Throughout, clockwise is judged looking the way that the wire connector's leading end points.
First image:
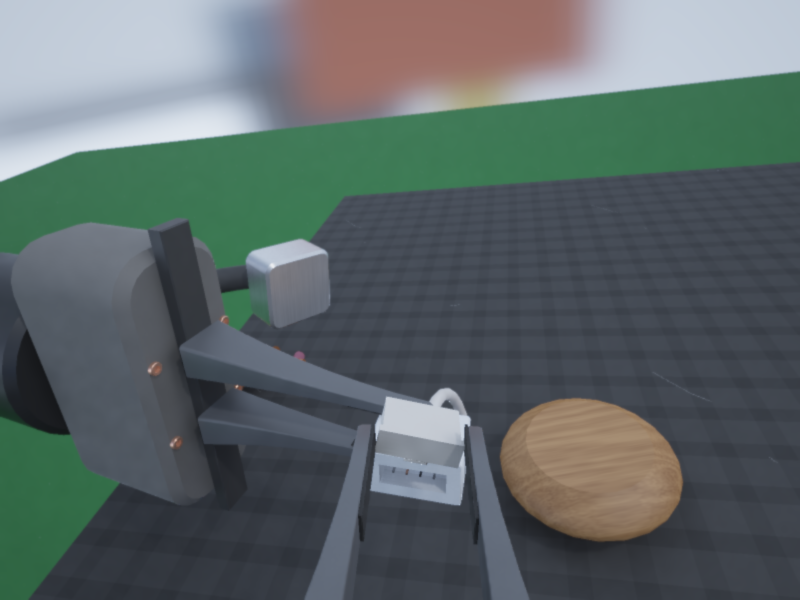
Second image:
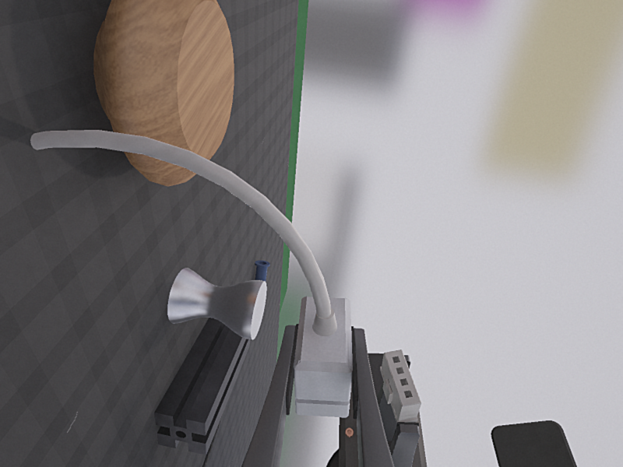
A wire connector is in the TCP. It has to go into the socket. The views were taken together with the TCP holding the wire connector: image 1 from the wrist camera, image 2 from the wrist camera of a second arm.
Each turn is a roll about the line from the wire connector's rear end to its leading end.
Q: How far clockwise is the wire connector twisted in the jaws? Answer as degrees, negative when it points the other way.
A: 12.7
